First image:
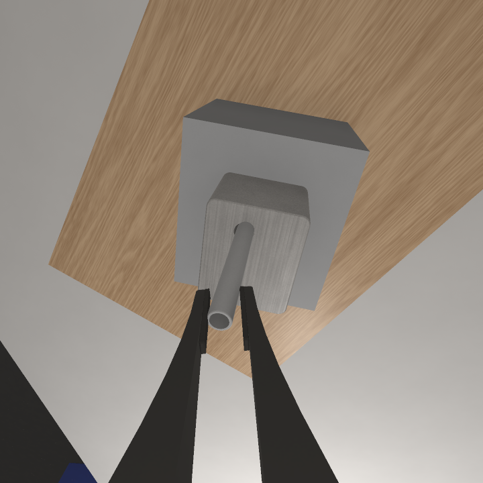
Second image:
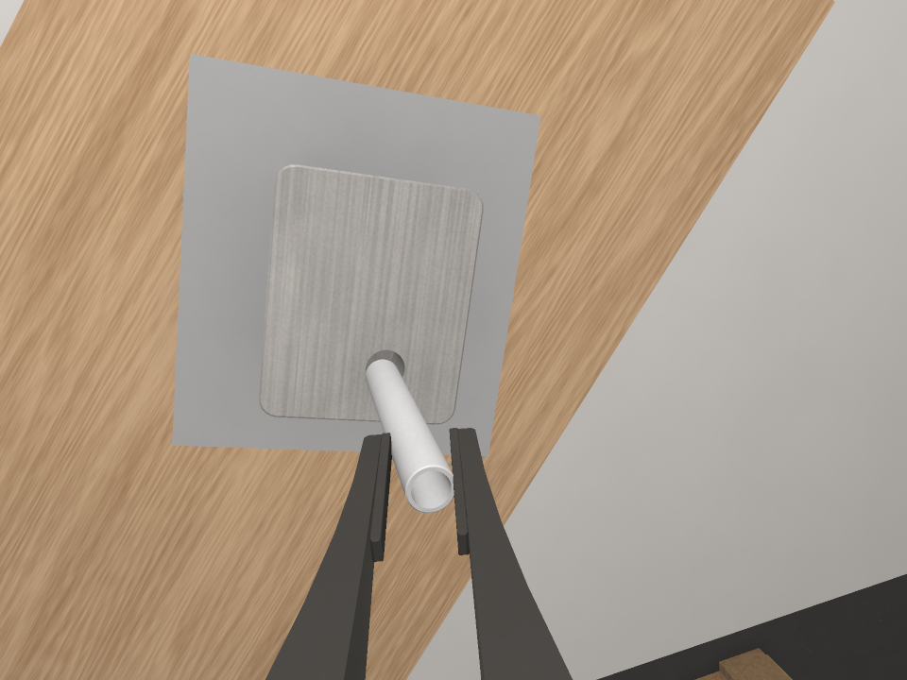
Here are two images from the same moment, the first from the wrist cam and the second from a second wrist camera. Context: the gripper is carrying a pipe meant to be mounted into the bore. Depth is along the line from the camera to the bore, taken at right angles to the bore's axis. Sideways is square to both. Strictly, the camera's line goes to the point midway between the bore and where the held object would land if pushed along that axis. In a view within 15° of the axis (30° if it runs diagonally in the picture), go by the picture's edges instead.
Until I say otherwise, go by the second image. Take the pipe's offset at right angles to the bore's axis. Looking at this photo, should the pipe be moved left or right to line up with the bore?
It should be moved right.

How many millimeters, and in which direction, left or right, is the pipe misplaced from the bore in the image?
1.7 mm, left

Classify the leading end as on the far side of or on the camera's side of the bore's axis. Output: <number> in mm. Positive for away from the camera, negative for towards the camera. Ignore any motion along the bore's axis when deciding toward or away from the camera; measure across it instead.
1.4

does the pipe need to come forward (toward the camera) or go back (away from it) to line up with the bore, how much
forward, 1.4 mm

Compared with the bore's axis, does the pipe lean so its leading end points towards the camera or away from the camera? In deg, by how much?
0 deg

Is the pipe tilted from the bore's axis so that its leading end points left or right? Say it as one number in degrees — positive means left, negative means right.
0

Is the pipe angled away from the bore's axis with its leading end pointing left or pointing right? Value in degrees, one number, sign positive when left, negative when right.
0

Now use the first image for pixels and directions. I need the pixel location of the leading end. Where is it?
(245, 229)

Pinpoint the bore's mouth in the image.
(243, 232)

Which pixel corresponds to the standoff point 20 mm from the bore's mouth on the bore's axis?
(238, 249)

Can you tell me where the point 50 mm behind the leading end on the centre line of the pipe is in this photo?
(230, 280)

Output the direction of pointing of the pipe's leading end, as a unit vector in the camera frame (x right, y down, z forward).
[0.14, -0.49, 0.86]

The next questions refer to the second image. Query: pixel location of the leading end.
(382, 375)

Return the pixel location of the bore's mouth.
(385, 369)

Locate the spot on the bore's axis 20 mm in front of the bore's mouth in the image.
(394, 389)

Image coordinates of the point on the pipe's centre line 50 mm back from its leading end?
(409, 438)

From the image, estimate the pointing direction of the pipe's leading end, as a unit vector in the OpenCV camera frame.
[-0.23, -0.24, 0.94]

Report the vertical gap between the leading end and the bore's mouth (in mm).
0.2 mm

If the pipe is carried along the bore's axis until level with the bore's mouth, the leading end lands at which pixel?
(382, 375)

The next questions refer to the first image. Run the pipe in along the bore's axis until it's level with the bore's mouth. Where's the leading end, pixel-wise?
(245, 229)

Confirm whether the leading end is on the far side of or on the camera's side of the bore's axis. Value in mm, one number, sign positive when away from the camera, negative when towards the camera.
-2.1

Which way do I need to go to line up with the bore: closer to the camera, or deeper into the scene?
Deeper into the scene.
